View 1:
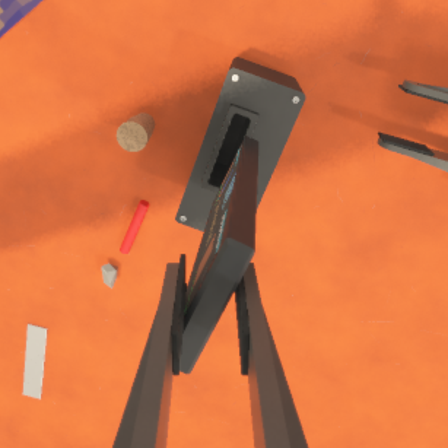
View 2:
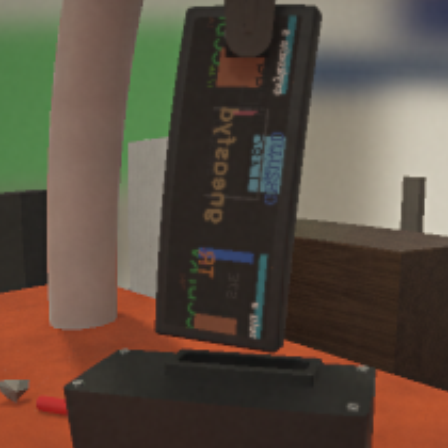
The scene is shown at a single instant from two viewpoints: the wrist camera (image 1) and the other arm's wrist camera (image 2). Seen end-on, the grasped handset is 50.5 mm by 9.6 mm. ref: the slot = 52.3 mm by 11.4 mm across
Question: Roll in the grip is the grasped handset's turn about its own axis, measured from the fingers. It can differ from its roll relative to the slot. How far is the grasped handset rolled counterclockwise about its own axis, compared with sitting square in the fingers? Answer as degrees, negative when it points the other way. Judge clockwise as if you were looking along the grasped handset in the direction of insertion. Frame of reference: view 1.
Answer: -24

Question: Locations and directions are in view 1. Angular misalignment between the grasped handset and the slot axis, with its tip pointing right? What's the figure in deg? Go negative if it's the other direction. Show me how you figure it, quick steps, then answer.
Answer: Tip at (235,173)
50 mm back along its center line: (228,207)
If it were straight, that would be at (230,215)
The difference has a component of 3.5 px left
At about 2.01 px/mm, that's 3.5 / 2.01 = 1.7 mm
Its rear end leans asin(1.7 / 50) = 2° that way, so its tip points right
Answer: 2

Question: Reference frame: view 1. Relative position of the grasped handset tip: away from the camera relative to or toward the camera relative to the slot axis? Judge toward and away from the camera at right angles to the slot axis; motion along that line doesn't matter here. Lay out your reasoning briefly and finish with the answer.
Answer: View 1: tip at (235,173), slot at (228,152)
View 2: tip at (217,341), slot at (242,360)
Let g be the gap along the axis, d the offset away from view 1's camera, and s the offset to the right in view 1
s ≈ 6.2 mm
In view 1 it looks 11.8 mm out along the axis: 0.37 g + 0.93 d - 0.03 s = 11.8
In view 2 it looks 7.4 mm out along the axis: 0.95 g + 0.02 d - 0.32 s = 7.4
Solving: g = 9.7 mm, d = 9.0 mm
Answer: away

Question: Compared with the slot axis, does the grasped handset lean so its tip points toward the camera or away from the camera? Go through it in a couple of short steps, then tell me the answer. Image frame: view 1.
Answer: Tip at (235,173)
50 mm back along its center line: (228,207)
If it were straight, that would be at (230,215)
The difference has a component of 7.5 px toward the camera
At about 1.78 px/mm, that's 7.5 / 1.78 = 4.2 mm
Its rear end leans asin(4.2 / 50) = 5° that way, so its tip points away from the camera
Answer: away

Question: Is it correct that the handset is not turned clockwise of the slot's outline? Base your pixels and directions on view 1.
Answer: No

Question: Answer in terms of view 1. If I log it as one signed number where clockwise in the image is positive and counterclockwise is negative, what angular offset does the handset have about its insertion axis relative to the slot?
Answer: 4°
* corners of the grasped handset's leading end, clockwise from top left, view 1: (246,137), (257,142), (224,207), (215,202)
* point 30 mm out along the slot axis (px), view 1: (225,172)
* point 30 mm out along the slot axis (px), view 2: (241,285)
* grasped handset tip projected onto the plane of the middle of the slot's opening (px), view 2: (218,365)
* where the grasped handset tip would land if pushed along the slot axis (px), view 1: (236,166)

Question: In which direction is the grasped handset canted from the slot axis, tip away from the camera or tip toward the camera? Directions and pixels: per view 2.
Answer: toward
